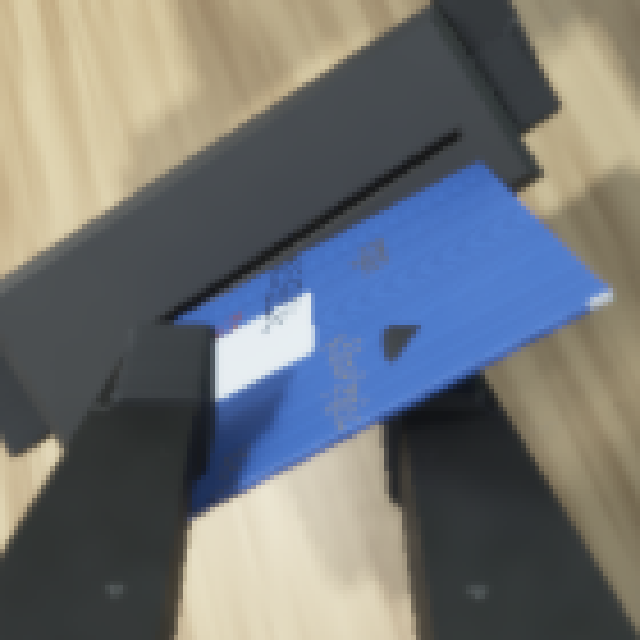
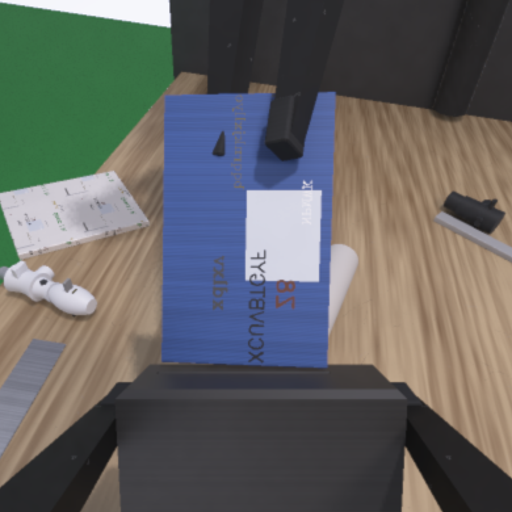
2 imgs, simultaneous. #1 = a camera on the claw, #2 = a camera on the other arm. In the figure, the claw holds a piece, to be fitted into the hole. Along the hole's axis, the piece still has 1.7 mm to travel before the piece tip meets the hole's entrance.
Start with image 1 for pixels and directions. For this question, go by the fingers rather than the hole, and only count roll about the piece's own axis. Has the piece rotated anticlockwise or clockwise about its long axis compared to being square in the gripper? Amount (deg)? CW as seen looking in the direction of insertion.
Anticlockwise, 28°

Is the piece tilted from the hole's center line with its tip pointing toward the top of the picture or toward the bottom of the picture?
Up

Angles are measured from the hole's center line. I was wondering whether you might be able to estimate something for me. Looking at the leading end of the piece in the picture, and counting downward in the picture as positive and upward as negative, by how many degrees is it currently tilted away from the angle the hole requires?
-5°

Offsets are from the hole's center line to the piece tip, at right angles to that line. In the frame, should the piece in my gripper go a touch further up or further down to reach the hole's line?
up

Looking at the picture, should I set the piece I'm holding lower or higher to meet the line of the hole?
higher

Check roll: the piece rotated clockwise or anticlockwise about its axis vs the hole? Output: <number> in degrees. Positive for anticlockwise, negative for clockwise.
-5

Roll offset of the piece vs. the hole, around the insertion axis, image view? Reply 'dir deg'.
cw 5

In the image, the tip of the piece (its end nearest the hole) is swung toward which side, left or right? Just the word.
left

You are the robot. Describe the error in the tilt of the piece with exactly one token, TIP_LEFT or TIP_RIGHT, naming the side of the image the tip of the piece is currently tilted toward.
TIP_LEFT
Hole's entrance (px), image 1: x=301, y=235
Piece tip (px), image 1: x=312, y=251
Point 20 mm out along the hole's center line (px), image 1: x=296, y=248
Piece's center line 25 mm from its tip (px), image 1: x=313, y=289
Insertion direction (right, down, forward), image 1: [0.02, 0.06, 1.00]
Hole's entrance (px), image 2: x=243, y=372
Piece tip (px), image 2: x=243, y=364
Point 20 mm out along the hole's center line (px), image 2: x=243, y=310
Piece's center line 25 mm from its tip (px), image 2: x=244, y=287
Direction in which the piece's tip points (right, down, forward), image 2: [-0.02, 1.00, 0.04]
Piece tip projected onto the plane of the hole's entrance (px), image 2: x=243, y=370
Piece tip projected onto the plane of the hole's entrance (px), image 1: x=312, y=250
